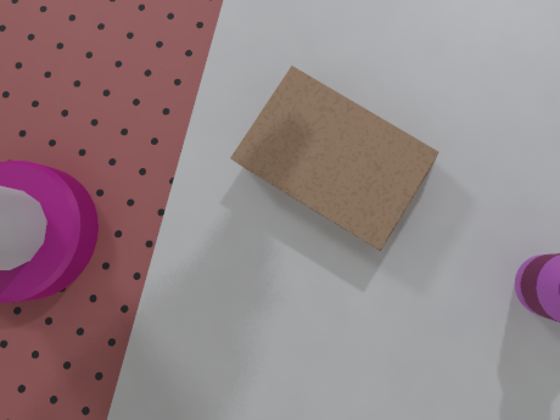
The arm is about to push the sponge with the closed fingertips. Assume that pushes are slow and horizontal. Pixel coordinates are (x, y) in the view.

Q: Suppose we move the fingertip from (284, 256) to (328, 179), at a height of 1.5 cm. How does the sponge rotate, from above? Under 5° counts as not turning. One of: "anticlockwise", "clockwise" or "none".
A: none

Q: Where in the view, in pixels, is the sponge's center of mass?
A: (337, 160)
